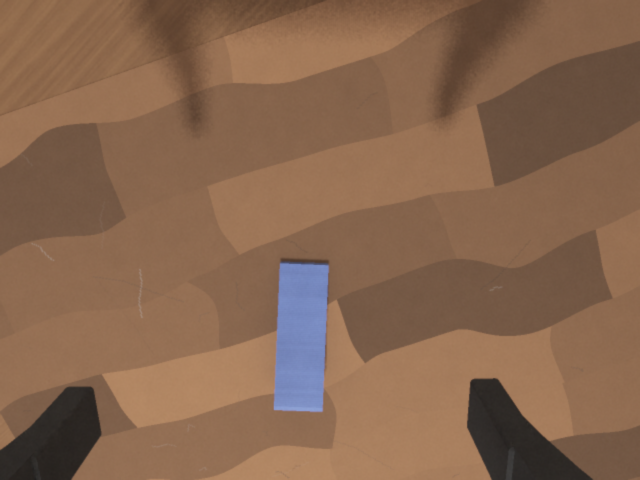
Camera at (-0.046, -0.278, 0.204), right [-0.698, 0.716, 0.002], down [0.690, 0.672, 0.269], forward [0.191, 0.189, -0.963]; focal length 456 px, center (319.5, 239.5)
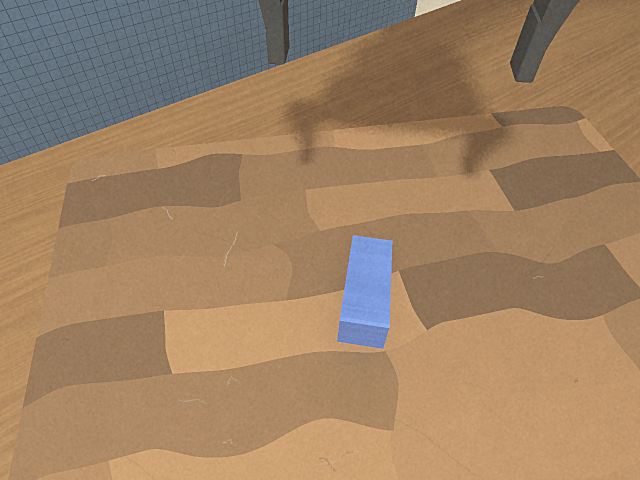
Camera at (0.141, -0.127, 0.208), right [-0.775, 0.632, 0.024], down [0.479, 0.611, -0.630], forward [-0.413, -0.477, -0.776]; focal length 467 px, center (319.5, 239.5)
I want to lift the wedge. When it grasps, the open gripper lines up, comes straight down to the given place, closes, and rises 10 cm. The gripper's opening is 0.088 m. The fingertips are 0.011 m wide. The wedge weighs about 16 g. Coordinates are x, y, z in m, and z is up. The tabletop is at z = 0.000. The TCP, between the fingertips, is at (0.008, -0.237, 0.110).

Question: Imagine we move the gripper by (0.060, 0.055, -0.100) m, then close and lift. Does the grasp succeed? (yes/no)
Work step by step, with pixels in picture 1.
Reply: Open fingertips: (209, 425) and (386, 422)
Their height above the table: 0.010 m
Way in: clear.
Between the pads: nothing. They close 0.009 m to the side of it.
Answer: no
